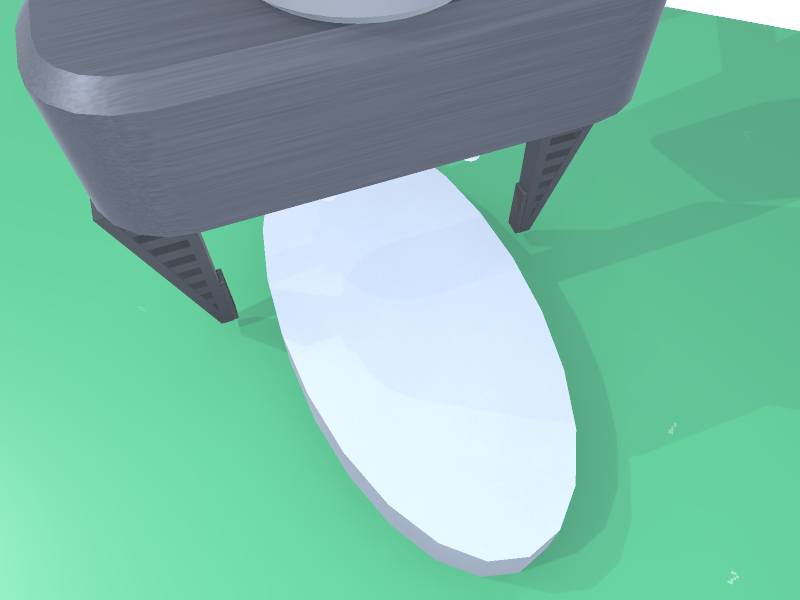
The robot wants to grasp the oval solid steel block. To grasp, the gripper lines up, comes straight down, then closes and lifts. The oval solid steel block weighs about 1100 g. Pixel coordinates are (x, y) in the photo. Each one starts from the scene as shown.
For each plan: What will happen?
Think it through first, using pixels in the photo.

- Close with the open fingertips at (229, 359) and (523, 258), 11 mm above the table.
Way in: clear.
The fingers overlap it by 5 mm from their tips.
Width at the pads: 71 mm
Once gripped, the pads press on it head-on.
Weight: about 1100 g
Center of mass: (402, 310), 2 mm horizontally from the middle of where it's gripped
The pads can hold that.
Answer: It's held firmly, and lifts cleanly.

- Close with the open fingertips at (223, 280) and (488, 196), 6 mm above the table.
Way in: clear.
The fingers overlap it by 10 mm from their tips.
Width at the pads: 64 mm
Once gripped, the pads press on it about 10° from head-on.
Weight: about 1100 g
Center of mass: (402, 310), 33 mm horizontally from the middle of where it's gripped
That's more twist than the pads can resist.
Answer: It swings in the fingers, since they grip too far from its center of mass.

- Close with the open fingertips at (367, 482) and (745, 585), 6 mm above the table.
Way in: a finger hits the oval solid steel block at (358, 470).
Answer: A finger hits the oval solid steel block on the way in.

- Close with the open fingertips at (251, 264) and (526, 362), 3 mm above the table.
Way in: a finger hits the oval solid steel block at (533, 346).
Answer: A finger hits the oval solid steel block on the way in.

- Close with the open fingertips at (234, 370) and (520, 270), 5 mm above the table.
Way in: clear.
The fingers overlap it by 12 mm from their tips.
Width at the pads: 71 mm
Once gripped, the pads press on it head-on.
Weight: about 1100 g
Center of mass: (402, 310), 2 mm horizontally from the middle of where it's gripped
The pads can hold that.
Answer: It's held firmly, and lifts cleanly.

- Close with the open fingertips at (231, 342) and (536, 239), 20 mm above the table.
Way in: clear.
Between the pads: nothing. They close 3 mm short of it.
Answer: The fingers miss it, and close on air.
